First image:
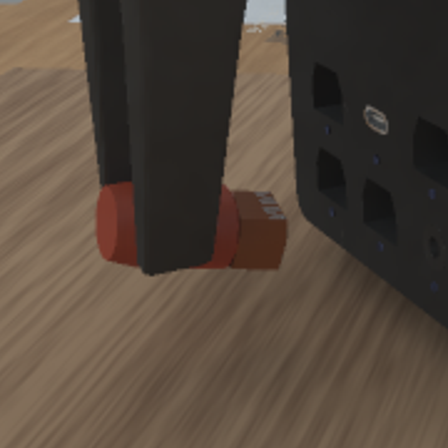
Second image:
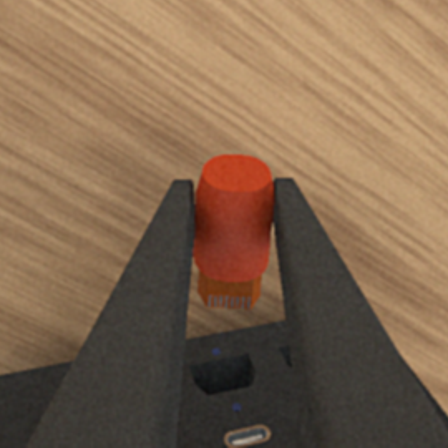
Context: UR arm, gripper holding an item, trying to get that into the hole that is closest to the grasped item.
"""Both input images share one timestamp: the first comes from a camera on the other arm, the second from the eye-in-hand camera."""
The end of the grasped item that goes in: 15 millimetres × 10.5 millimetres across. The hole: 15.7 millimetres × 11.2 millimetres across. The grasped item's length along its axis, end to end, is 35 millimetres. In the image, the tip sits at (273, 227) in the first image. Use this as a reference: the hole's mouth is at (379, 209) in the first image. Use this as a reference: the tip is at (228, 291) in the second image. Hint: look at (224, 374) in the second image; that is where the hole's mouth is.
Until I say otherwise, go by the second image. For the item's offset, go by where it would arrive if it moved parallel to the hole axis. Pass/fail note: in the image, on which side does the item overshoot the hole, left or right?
Right
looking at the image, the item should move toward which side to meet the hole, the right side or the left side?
the left side
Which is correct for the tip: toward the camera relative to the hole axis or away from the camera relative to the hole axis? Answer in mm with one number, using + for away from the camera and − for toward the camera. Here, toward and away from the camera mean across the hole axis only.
0.1
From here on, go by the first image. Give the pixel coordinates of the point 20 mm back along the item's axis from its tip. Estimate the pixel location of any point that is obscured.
(180, 225)
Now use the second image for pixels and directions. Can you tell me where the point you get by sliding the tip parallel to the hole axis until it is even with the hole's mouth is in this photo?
(230, 374)
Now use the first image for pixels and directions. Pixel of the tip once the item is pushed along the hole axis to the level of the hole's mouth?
(375, 206)
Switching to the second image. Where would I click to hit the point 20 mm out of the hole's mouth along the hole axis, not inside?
(222, 303)
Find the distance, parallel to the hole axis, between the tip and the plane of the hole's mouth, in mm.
23.1 mm
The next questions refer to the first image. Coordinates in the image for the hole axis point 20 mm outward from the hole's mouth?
(291, 228)
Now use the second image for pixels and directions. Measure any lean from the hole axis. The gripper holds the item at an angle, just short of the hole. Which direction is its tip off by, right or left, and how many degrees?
Left, 4 degrees
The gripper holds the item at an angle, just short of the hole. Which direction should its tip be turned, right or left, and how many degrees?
Right, 4 degrees
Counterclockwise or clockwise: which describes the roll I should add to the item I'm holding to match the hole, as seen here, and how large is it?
Counterclockwise, 15°.
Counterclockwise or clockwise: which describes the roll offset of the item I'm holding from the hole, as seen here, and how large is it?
Clockwise, 15°.
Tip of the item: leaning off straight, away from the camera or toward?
Away
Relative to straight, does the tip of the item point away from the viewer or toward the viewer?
away
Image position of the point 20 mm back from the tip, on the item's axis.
(233, 226)
